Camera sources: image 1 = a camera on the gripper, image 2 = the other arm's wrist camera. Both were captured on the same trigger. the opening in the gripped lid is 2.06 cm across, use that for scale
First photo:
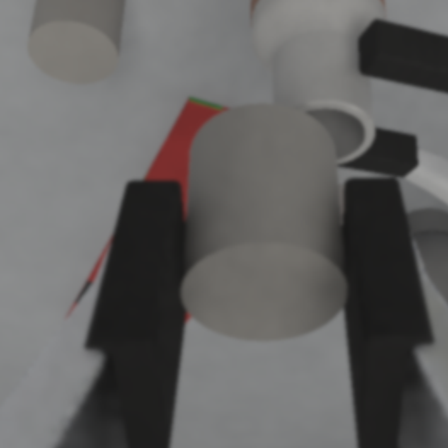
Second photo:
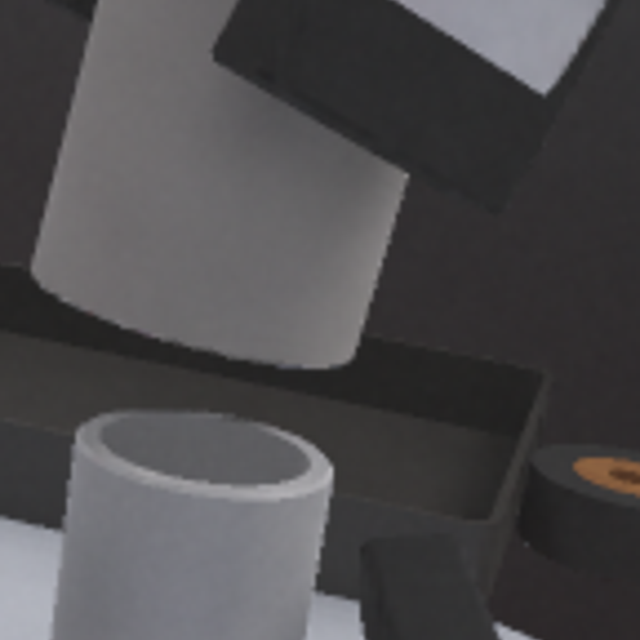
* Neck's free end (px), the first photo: (323, 136)
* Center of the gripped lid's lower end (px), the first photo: (263, 157)
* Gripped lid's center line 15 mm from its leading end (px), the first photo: (263, 222)
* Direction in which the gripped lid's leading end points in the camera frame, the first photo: [-0.04, -0.77, 0.63]
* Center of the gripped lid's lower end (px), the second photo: (191, 313)
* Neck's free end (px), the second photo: (205, 447)
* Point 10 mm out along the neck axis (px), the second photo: (225, 313)
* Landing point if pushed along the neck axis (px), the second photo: (179, 399)
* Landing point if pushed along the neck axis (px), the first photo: (263, 126)
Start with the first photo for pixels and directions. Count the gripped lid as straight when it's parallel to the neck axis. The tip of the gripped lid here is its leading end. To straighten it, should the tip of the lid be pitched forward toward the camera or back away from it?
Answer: The tip should be pitched forward toward the camera.
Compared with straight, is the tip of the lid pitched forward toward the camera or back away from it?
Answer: The tip is pitched back away from the camera.
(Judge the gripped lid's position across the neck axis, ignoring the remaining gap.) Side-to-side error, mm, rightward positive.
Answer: -11 mm
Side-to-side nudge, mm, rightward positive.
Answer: 11 mm
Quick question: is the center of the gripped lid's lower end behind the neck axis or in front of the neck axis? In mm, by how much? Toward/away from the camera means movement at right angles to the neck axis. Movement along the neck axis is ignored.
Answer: In front, 3 mm
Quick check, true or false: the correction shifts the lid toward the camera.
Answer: False
